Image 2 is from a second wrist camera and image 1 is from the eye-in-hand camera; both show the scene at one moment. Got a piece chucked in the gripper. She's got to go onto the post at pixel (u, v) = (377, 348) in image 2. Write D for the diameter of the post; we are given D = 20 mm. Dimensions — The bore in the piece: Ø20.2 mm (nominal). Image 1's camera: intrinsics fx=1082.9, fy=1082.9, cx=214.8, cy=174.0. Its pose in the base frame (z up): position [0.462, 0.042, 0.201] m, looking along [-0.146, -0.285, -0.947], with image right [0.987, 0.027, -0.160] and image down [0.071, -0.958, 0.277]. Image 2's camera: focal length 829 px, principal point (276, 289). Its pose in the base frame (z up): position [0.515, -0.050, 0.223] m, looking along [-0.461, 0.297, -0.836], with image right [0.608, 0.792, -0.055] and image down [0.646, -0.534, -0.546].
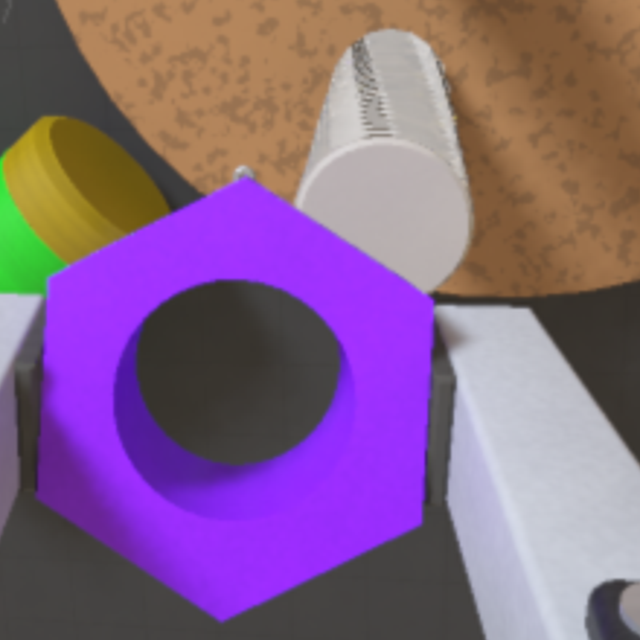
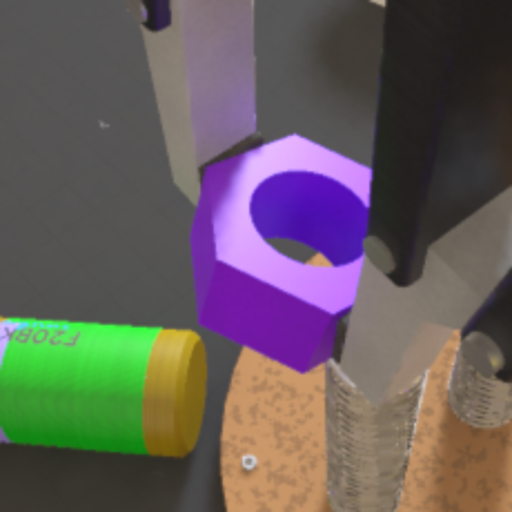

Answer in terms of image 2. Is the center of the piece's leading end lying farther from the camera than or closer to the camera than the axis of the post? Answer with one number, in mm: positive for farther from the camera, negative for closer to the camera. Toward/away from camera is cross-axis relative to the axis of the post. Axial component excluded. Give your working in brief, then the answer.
Image 2: leading end at (286, 282), post at (377, 348)
Image 1: leading end at (237, 362), post at (383, 224)
Let g be the gap along the axis, d the offset away from image 2's camera, and s the offset to the right in image 2
s ≈ -16.3 mm
In image 2 it looks 9.5 mm out along the axis: 0.49 g + 0.87 d + 0.09 s = 9.5
In image 1 it looks 14.3 mm out along the axis: 0.32 g - 0.63 d - 0.71 s = 14.3
Solving: g = 15.8 mm, d = 3.7 mm
=> 3.7
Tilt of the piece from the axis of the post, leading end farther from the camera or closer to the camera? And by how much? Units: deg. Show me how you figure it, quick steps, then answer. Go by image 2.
Leading end at (286, 282)
10 mm back along its center line: (301, 245)
If it were straight, that would be at (283, 248)
The difference has a component of 4.7 px farther from the camera
At about 5.0 px/mm, that's 4.7 / 5.0 = 0.9 mm
Its rear end leans asin(0.9 / 10) = 5° that way, so its leading end points closer to the camera
=> closer, 5°
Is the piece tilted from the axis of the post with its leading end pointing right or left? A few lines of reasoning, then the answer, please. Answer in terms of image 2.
Leading end at (286, 282)
10 mm back along its center line: (301, 245)
If it were straight, that would be at (283, 248)
The difference has a component of 17.4 px right
At about 6.16 px/mm, that's 17.4 / 6.16 = 2.8 mm
Its rear end leans asin(2.8 / 10) = 16° that way, so its leading end points left
=> left
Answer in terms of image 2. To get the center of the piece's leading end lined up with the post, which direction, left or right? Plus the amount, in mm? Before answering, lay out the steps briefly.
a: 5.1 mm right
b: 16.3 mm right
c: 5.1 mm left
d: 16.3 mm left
Leading end at (286, 282), post at (377, 348)
Gap along the axis ≈ 16.0 mm
Pushed straight on, it lands at (289, 329)
Its miss has a component of 87.9 px left
Scale that way ≈ 5.39 px/mm
Offset = 87.9 / 5.39 = 16.3 mm
=> b
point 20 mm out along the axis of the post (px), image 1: (380, 295)
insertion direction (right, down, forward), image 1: [0.16, -0.28, 0.95]
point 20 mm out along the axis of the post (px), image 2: (383, 288)
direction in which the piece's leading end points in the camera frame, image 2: [-0.23, 0.60, 0.77]
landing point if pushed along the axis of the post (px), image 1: (257, 300)
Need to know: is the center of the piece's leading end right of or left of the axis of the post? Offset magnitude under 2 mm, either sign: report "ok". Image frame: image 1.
left
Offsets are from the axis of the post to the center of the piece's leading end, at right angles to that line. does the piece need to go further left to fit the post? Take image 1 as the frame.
no
